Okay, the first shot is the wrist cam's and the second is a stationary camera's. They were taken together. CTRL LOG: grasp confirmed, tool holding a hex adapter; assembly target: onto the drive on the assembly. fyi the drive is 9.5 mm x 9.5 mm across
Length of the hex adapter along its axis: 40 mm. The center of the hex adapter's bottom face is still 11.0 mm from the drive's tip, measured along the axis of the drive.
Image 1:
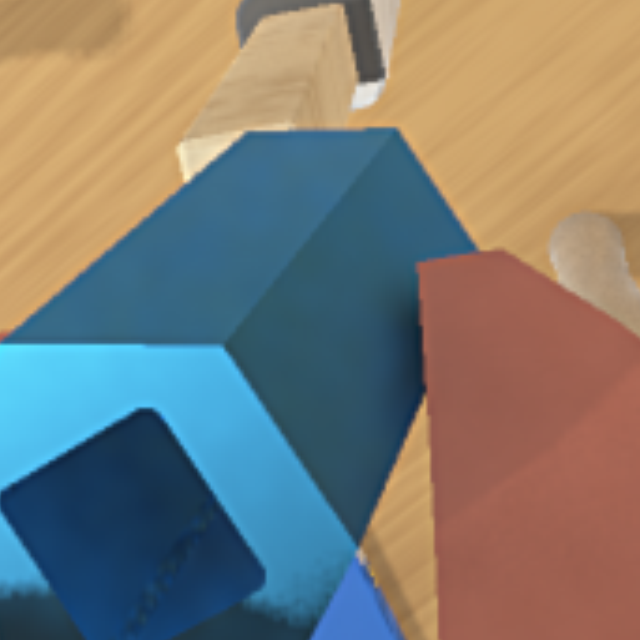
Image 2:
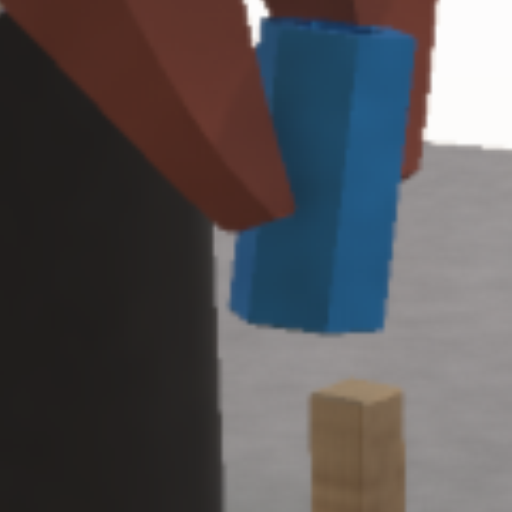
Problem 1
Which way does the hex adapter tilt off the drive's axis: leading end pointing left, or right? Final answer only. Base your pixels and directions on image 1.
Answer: Right
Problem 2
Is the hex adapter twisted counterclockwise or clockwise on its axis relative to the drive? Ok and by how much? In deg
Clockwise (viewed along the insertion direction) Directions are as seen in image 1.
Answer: Counterclockwise, 23 degrees
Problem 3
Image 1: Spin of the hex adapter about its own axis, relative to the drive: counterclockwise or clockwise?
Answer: Counterclockwise
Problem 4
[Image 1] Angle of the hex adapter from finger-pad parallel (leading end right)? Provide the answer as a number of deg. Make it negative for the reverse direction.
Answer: 9
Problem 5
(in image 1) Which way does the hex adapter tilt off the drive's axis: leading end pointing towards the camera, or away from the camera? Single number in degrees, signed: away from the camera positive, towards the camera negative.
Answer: -3
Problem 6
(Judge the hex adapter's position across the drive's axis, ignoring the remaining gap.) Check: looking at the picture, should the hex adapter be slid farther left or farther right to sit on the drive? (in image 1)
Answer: Farther left
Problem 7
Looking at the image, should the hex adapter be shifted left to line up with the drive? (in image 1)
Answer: Yes
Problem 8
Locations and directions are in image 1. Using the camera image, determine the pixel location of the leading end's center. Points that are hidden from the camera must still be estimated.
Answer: (333, 257)
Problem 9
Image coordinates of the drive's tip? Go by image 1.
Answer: (246, 192)
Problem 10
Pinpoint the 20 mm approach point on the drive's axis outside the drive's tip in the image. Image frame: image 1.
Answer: (207, 280)
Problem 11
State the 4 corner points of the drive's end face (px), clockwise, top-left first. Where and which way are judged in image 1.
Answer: (184, 150), (287, 132), (309, 233), (206, 251)
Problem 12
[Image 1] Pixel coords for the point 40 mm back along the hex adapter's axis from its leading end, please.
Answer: (132, 535)
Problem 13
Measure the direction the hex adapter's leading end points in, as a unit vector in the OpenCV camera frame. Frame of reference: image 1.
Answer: [0.24, -0.17, 0.95]
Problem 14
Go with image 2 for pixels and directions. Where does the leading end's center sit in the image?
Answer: (305, 320)
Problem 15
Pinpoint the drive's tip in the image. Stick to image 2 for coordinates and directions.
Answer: (356, 389)
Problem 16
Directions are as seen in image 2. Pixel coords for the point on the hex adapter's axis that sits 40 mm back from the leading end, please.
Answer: (337, 30)
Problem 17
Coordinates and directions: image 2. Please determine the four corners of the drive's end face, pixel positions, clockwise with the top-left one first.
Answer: (313, 391), (351, 378), (399, 387), (361, 401)
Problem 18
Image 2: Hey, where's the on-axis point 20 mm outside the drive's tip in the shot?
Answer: (354, 249)
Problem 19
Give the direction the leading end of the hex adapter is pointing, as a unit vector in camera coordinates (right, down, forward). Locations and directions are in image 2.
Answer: [-0.13, 0.99, 0.10]
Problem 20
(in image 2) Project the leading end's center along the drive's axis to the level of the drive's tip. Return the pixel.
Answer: (307, 398)
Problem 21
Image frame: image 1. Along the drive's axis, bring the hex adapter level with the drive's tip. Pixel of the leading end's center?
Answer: (343, 210)
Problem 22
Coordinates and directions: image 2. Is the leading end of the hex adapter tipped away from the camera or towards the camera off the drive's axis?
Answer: Towards
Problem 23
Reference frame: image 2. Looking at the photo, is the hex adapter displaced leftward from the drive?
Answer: Yes
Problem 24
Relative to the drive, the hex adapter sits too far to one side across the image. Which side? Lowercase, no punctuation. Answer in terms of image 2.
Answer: left
